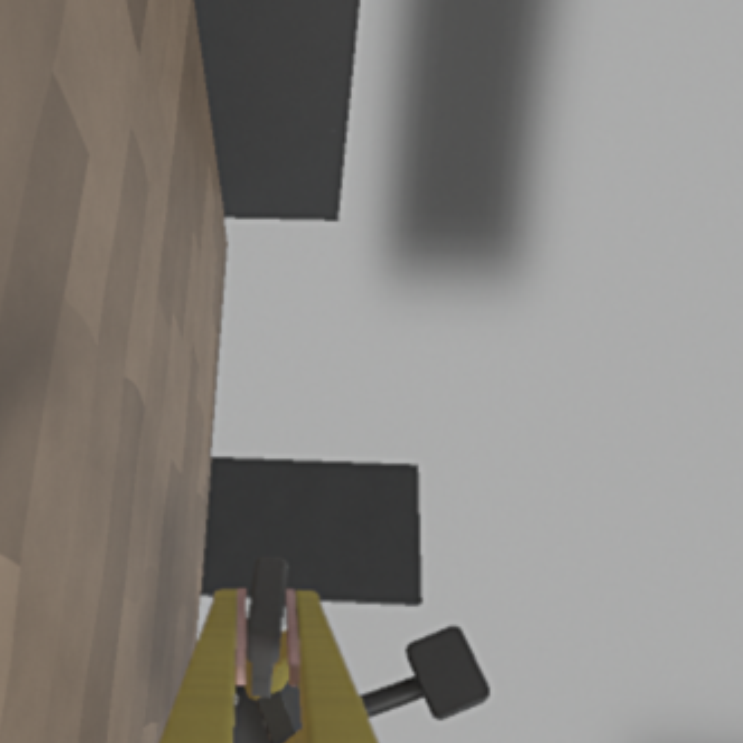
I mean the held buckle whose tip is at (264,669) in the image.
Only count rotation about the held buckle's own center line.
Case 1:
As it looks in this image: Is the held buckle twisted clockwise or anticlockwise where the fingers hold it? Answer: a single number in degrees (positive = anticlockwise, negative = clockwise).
-7

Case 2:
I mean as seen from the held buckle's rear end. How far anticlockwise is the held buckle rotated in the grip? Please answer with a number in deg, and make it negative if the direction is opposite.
-7

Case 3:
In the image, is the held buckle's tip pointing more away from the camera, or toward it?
Away
